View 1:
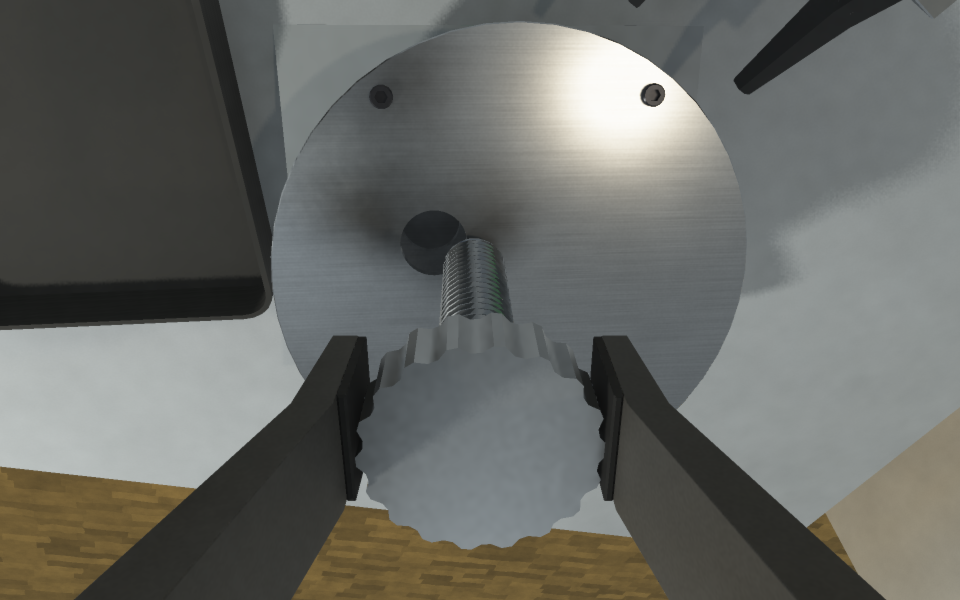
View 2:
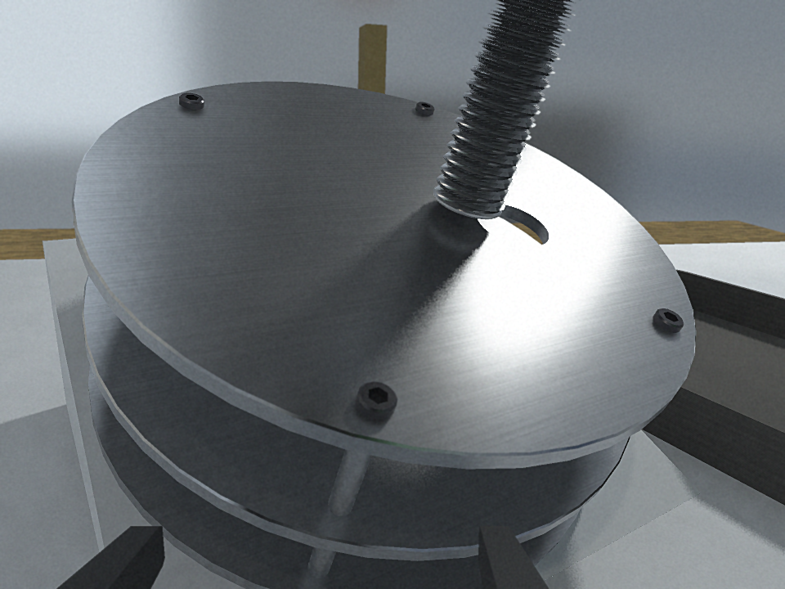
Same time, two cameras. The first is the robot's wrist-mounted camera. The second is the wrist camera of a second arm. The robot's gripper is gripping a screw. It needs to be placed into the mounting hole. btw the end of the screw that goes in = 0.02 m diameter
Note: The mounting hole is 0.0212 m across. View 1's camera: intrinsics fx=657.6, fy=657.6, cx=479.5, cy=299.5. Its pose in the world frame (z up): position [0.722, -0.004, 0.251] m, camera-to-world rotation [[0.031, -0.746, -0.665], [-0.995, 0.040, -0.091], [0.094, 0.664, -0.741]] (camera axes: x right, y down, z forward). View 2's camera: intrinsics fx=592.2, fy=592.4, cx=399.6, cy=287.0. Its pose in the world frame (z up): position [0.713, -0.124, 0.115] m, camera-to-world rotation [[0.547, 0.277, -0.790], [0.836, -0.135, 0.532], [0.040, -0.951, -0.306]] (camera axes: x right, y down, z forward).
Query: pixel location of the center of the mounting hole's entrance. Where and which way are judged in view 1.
(434, 243)
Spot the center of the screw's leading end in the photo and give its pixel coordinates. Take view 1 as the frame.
(473, 266)
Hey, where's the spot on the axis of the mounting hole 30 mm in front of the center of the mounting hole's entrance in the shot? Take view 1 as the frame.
(437, 269)
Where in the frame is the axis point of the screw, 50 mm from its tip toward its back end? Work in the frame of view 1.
(477, 342)
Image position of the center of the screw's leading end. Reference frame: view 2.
(466, 204)
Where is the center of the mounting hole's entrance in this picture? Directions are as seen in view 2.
(512, 224)
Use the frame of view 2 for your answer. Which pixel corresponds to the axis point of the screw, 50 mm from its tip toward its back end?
(534, 6)
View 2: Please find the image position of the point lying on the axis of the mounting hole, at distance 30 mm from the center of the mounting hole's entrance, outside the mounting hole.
(556, 123)
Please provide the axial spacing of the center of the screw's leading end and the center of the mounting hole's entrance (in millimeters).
2.9 mm
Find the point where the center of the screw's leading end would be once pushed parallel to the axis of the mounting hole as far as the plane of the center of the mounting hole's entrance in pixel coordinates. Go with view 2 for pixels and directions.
(463, 213)
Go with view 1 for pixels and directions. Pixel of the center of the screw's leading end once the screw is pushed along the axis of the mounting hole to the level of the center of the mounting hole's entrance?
(473, 263)
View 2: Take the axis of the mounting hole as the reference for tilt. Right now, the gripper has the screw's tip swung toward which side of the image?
Right
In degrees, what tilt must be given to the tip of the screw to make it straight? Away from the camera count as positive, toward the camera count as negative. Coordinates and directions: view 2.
+8°
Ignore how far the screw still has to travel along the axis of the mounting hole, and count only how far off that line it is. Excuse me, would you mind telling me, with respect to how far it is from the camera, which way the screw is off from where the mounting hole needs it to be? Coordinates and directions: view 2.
Too near the camera
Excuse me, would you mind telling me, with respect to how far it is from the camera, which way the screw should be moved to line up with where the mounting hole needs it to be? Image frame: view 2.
Farther from the camera
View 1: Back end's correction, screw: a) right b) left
a
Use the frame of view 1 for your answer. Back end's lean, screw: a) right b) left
b
